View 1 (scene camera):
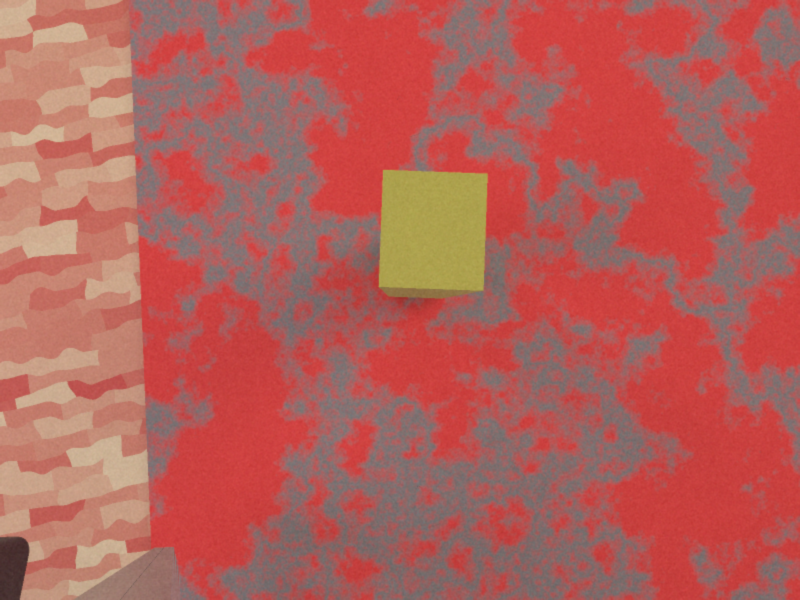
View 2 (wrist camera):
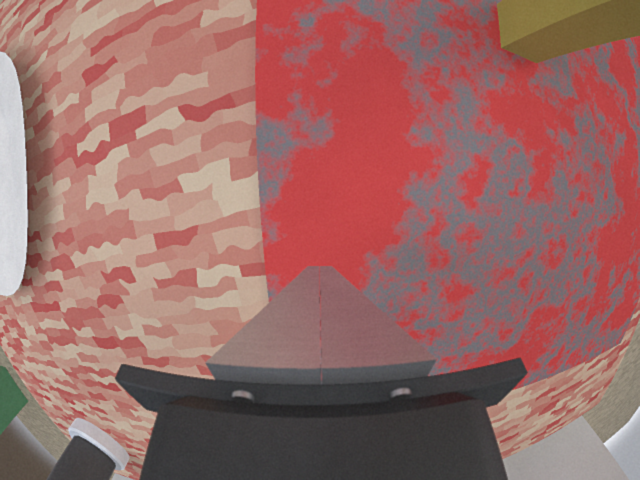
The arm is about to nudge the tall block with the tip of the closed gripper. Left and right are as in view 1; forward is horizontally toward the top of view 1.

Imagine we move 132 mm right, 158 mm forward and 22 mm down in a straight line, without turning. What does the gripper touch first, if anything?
The tall block
